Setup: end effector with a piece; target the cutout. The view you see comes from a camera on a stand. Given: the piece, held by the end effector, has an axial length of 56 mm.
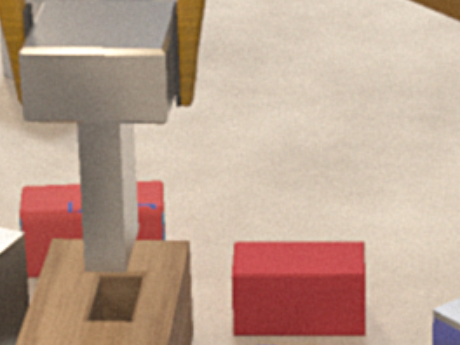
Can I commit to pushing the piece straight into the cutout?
Yes. It's lined up and straight, so push it straight in.
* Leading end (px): (112, 250)
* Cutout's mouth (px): (115, 295)
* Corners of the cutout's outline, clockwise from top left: (100, 272), (143, 272), (131, 319), (86, 319)
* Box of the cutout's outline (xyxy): [86, 272, 143, 319]
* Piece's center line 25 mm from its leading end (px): (107, 151)
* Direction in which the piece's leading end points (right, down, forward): [0.04, 0.89, 0.45]
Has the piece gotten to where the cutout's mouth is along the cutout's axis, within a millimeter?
No
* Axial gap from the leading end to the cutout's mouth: 12 mm
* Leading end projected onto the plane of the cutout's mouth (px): (114, 295)
